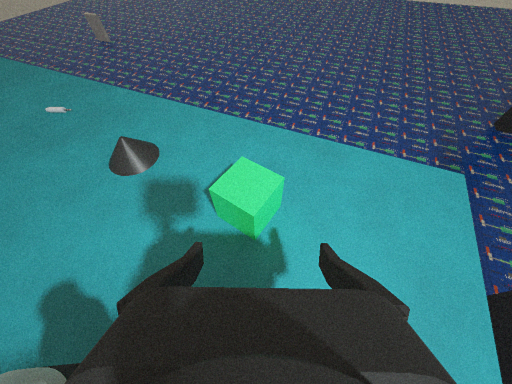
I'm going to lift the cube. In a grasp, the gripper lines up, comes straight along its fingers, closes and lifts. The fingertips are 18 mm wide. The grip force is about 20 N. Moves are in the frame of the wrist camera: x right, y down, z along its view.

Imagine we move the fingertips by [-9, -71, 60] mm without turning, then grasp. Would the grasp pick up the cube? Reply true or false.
false

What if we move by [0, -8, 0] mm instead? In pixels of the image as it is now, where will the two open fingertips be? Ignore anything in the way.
[203, 241] and [319, 242]

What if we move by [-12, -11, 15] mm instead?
[192, 233] and [298, 234]

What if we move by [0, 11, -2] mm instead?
[202, 270] and [320, 271]

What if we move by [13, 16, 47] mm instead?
[230, 255] and [318, 257]

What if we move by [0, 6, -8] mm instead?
[199, 266] and [323, 267]

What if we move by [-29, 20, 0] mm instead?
[161, 281] and [277, 283]

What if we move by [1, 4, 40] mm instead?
[215, 244] and [306, 245]

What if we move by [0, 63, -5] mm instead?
[201, 350] and [321, 353]
